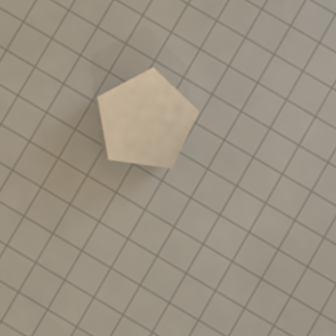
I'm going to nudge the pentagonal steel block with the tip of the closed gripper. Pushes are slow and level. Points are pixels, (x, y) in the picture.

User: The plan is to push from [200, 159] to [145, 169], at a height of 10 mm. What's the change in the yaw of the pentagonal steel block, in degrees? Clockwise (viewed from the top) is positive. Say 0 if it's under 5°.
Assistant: 25
